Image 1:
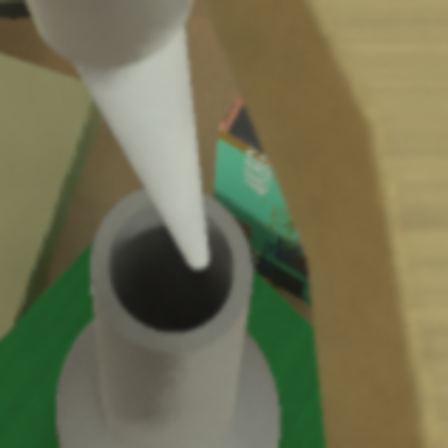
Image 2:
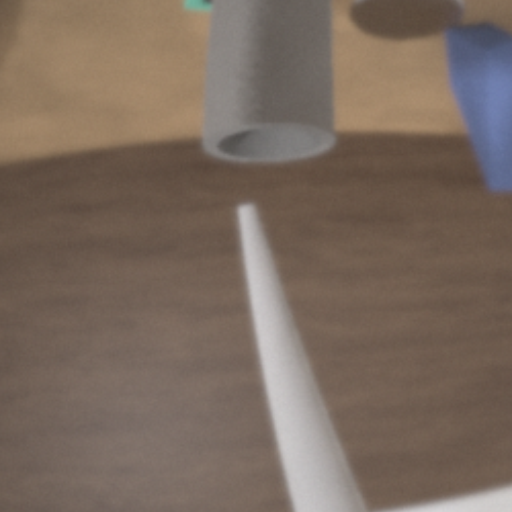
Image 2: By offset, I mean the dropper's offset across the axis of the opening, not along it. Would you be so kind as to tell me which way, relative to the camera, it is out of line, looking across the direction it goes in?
Toward the camera
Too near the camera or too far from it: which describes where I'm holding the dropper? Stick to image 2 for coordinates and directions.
Too near the camera.
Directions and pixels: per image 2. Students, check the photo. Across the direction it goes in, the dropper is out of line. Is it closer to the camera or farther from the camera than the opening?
Closer
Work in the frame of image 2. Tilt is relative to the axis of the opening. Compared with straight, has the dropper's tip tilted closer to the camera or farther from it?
Closer to the camera.
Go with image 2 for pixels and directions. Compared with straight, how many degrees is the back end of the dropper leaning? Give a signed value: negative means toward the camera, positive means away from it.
+2°
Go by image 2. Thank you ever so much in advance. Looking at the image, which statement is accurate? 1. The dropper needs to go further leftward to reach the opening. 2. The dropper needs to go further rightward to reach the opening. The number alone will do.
2
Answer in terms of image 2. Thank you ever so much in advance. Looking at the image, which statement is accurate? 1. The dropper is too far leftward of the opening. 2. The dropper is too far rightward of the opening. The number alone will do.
1
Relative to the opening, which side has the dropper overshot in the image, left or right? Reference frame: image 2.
Left
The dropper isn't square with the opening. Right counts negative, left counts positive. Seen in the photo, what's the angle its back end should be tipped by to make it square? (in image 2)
10°
